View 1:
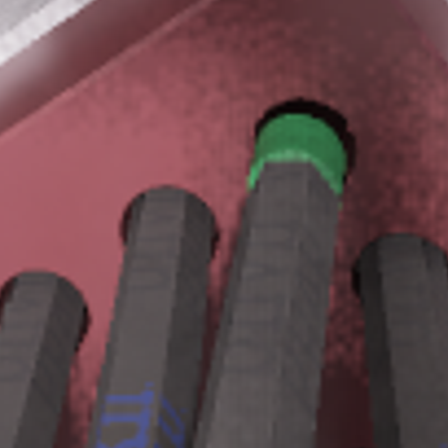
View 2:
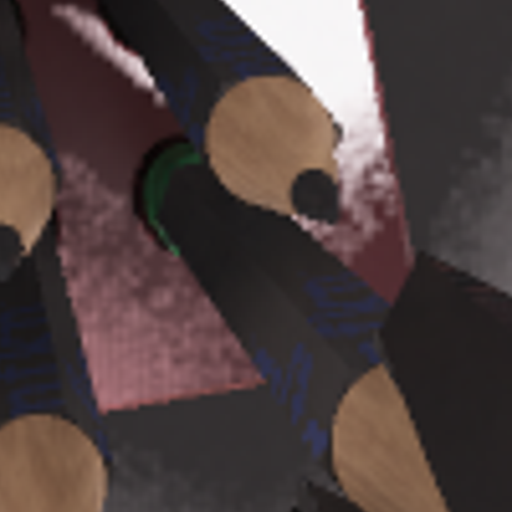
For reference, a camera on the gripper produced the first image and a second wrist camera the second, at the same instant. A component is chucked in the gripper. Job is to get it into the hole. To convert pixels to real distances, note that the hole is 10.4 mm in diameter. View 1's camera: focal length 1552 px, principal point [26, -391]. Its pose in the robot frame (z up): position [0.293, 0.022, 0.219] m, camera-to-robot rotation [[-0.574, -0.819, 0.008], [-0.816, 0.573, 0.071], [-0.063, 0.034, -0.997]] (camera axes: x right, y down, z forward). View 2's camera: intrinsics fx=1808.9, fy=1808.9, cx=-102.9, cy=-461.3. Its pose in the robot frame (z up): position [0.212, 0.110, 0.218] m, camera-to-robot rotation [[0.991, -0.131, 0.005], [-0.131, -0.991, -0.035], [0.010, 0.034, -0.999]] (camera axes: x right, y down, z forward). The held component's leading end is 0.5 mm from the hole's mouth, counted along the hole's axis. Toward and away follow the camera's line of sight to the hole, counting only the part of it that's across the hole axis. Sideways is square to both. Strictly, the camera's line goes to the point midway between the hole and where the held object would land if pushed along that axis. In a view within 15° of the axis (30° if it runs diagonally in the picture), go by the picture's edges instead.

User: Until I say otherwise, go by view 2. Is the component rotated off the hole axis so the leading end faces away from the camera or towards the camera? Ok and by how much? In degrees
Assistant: Away, 6 degrees
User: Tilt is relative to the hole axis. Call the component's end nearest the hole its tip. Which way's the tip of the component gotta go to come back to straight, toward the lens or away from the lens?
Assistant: Toward
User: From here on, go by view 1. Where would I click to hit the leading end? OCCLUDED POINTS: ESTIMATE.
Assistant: [300, 150]
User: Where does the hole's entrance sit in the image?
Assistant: [303, 148]
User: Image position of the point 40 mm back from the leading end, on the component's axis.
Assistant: [259, 404]
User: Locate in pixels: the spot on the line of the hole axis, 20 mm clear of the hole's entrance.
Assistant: [305, 246]
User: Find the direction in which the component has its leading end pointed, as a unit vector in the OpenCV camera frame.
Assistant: [0.25, -0.17, 0.95]
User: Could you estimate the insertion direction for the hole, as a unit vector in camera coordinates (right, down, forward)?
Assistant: [0.16, -0.11, 0.98]
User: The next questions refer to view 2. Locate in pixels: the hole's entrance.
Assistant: [191, 194]
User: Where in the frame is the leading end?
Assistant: [194, 193]
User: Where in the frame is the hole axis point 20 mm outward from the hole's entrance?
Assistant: [230, 263]
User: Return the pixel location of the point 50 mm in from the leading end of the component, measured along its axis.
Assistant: [302, 318]
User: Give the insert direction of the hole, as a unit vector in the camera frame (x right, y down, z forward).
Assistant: [0.01, 0.09, 1.00]
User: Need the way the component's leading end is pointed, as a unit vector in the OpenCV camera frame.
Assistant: [0.02, 0.20, 0.98]
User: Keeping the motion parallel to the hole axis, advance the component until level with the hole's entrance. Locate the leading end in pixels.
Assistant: [193, 191]
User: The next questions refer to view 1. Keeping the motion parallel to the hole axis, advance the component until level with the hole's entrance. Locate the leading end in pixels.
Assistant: [300, 148]
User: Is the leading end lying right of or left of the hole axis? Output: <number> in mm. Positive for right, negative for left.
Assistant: 0
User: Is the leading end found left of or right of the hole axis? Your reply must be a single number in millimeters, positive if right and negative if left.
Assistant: 0
